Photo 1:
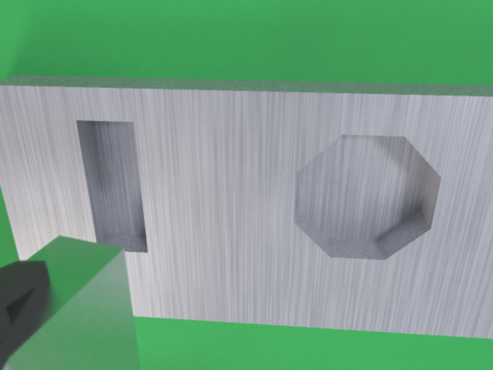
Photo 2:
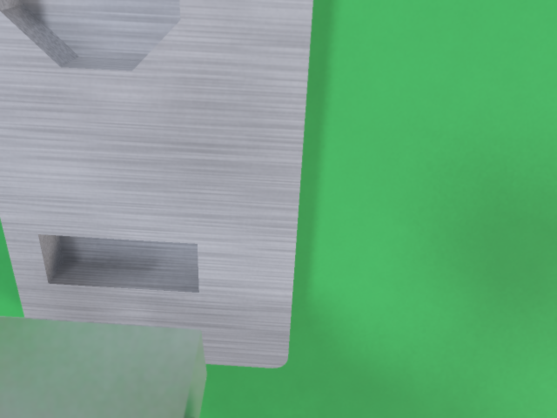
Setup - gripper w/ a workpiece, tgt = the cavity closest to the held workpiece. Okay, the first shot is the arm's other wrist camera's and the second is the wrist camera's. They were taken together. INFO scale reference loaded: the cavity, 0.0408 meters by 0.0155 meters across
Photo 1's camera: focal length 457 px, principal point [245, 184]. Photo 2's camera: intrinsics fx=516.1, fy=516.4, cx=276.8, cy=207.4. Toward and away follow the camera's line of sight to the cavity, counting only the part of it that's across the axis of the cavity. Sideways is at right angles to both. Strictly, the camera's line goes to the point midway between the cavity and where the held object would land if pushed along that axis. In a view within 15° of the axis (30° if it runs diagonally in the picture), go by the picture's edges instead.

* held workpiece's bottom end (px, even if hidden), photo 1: [106, 321]
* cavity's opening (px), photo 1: [114, 190]
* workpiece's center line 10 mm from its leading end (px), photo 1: [75, 356]
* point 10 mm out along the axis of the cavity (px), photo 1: [101, 207]
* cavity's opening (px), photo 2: [120, 264]
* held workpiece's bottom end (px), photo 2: [95, 343]
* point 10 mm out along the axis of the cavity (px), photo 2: [107, 287]
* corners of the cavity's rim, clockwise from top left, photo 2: [38, 234], [197, 243], [199, 292], [48, 283]
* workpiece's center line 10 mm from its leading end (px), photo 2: [76, 395]
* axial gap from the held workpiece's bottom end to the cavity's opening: 41.0 mm
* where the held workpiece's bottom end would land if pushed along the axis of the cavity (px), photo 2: [153, 227]
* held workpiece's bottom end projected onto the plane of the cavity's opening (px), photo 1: [157, 221]

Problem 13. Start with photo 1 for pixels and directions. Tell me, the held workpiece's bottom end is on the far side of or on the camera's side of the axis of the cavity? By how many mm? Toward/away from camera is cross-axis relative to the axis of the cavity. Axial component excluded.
far side, 1.4 mm
